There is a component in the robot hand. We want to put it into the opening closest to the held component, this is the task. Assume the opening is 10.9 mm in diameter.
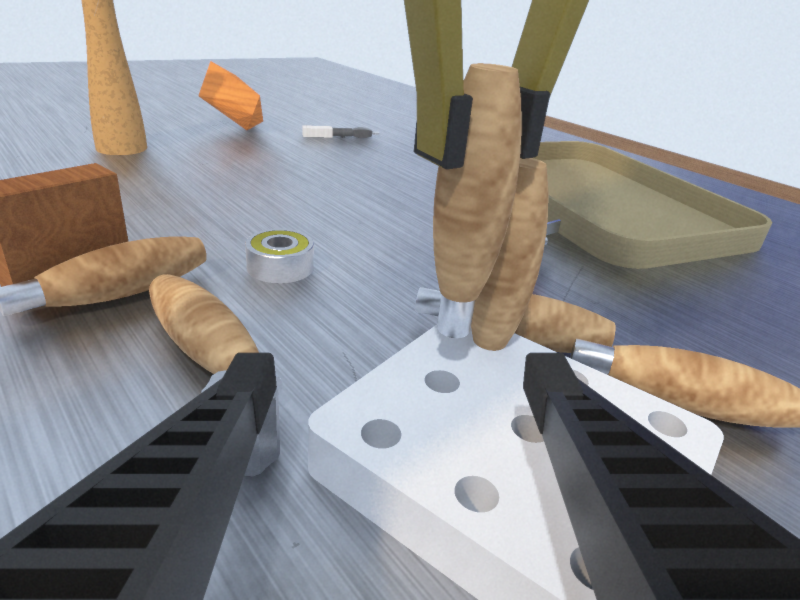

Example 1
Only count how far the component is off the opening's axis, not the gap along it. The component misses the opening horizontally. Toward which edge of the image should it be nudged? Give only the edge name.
left
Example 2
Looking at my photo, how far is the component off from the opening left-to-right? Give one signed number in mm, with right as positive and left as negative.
+0.9 mm
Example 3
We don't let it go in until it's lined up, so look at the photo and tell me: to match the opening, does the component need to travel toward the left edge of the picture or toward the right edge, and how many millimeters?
Toward the left edge, 0.9 mm
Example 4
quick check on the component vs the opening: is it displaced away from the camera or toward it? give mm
away from the camera, 9.8 mm
